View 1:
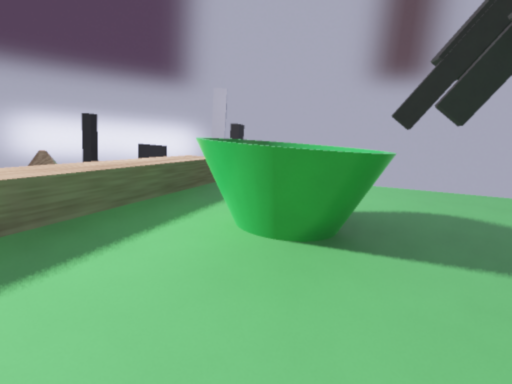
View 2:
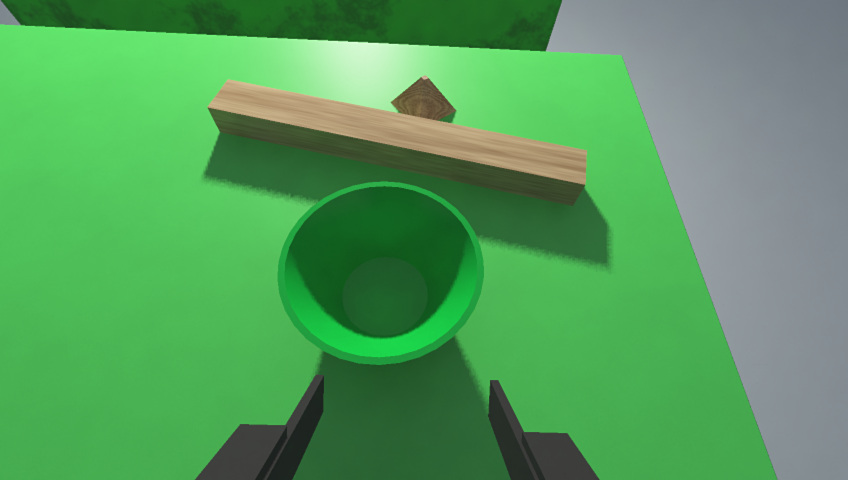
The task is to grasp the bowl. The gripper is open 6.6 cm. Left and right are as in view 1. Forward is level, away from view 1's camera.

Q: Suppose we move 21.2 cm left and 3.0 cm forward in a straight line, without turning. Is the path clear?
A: Yes.
